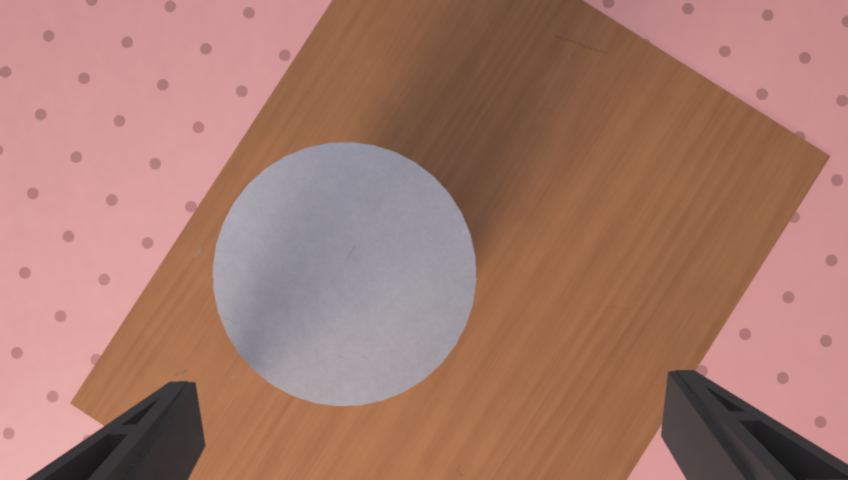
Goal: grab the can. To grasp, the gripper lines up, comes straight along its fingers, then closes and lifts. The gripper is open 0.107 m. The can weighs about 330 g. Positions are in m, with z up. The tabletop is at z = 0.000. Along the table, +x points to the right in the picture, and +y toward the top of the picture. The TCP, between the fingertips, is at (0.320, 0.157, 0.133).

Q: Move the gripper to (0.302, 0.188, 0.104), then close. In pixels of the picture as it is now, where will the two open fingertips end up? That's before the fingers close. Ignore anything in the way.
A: (172, 279) and (556, 270)

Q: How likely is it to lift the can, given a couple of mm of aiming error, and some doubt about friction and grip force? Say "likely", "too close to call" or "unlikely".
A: likely

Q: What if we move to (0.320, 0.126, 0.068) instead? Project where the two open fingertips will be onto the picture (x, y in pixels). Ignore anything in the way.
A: (270, 461) and (591, 454)

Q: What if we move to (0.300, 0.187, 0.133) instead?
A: (113, 286) and (572, 276)

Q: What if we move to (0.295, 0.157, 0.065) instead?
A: (199, 363) and (514, 356)

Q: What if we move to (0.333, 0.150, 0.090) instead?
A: (293, 403) and (651, 395)

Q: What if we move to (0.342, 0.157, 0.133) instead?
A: (292, 413) and (756, 403)

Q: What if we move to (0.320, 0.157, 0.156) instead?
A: (156, 444) and (709, 432)

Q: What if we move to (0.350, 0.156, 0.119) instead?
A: (337, 406) and (762, 397)

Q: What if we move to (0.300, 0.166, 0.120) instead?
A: (140, 365) and (564, 355)
